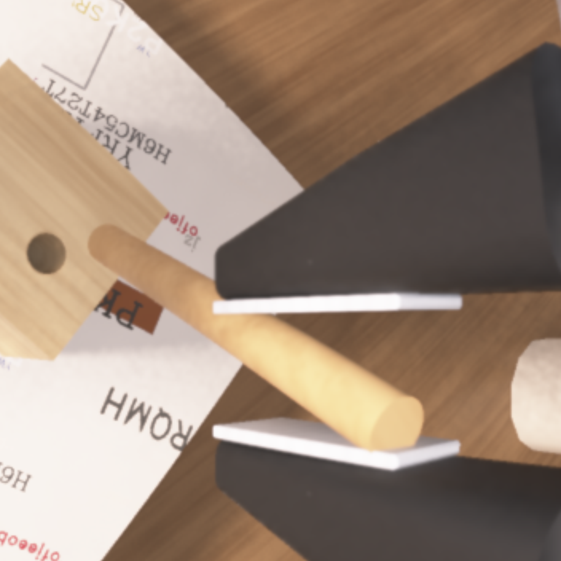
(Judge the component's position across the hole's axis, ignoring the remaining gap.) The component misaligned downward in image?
Yes

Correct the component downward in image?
No

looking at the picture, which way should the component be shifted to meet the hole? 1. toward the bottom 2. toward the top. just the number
2

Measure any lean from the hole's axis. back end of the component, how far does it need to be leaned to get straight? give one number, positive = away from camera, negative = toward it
+7°

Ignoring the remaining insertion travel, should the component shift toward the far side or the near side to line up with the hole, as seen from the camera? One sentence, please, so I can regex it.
It should shift toward the near side.

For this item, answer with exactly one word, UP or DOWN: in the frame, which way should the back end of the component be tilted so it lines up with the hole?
UP
